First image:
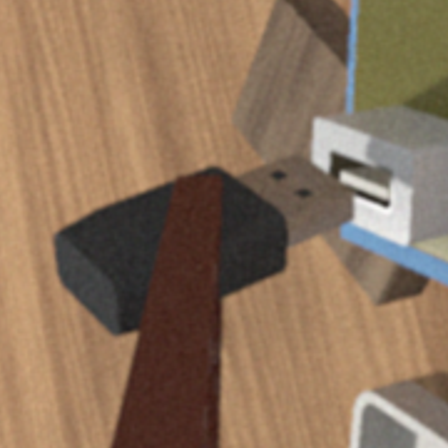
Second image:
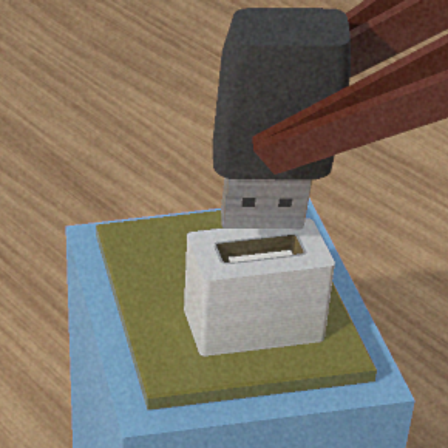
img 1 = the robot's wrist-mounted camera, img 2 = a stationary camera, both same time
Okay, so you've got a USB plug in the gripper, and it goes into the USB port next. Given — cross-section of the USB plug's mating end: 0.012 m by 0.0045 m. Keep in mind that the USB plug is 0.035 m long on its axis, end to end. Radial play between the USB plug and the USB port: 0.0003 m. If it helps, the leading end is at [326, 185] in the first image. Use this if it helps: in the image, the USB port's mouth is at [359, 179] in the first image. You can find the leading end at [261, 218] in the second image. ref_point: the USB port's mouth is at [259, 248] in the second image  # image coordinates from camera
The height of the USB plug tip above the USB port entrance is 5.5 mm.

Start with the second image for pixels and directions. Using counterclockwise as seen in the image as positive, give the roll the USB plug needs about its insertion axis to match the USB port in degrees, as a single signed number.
11

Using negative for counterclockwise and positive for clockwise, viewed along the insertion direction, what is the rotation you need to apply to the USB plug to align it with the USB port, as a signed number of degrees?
-11°

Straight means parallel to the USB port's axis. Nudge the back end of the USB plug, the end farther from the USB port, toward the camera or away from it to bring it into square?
Away from it

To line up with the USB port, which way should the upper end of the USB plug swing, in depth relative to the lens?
Away from the lens

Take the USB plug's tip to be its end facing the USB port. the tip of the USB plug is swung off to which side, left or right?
left
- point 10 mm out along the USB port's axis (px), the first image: [298, 190]
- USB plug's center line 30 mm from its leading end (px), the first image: [124, 267]
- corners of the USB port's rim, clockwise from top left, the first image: [330, 149], [392, 172], [390, 210], [328, 185]
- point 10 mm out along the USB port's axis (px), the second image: [264, 193]
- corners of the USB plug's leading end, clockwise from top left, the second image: [220, 207], [301, 208], [303, 230], [222, 229]
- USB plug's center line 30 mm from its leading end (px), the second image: [286, 58]
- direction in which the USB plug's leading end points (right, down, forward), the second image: [0.04, 0.61, 0.79]
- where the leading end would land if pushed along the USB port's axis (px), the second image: [259, 248]
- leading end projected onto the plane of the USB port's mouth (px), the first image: [359, 178]
